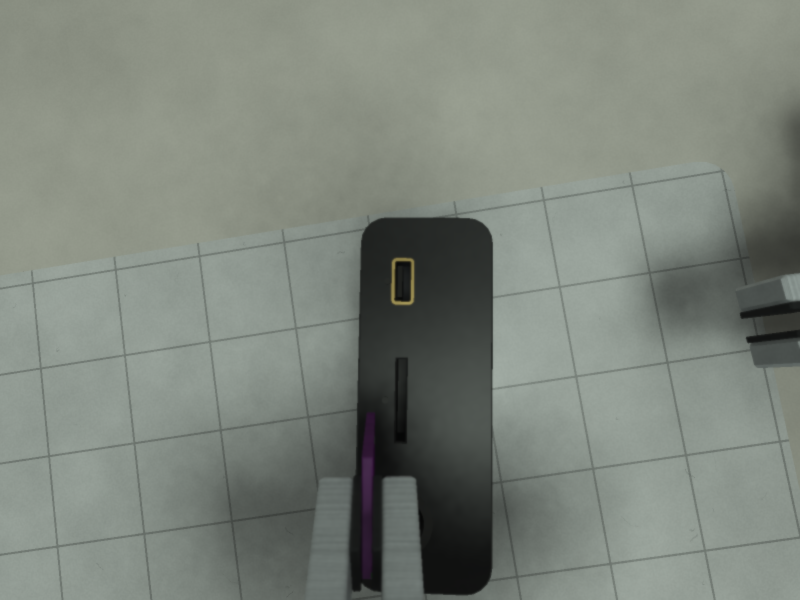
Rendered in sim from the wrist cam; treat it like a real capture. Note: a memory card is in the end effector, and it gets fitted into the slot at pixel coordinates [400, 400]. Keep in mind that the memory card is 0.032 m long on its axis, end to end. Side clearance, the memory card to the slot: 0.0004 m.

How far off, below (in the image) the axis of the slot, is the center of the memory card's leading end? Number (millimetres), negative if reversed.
+13
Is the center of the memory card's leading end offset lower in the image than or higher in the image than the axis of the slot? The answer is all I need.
Lower
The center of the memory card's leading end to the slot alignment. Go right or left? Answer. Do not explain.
Right
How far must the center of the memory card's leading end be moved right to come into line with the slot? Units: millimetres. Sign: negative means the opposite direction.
+7
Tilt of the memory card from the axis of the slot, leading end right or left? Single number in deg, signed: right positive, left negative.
-4.8
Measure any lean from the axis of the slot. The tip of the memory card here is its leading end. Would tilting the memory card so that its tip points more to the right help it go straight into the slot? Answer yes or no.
yes
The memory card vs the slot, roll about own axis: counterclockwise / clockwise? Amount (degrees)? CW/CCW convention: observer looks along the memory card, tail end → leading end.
Counterclockwise, 0.6°
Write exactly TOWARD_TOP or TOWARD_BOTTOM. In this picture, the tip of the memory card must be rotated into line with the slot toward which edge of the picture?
TOWARD_BOTTOM
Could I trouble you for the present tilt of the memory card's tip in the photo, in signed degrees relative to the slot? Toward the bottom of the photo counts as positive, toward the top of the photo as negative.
-5.3°
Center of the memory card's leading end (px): (370, 457)
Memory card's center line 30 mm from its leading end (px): (367, 513)
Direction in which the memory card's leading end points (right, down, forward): [-0.04, -0.02, 1.00]
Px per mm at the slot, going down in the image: 3.3
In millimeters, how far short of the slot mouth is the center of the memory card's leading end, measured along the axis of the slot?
Unclear when looking along the axis: probably 8 to 23 mm. A look from the side would help.
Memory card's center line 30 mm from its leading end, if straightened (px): (354, 499)
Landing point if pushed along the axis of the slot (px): (376, 442)
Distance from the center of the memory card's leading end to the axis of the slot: 15 mm
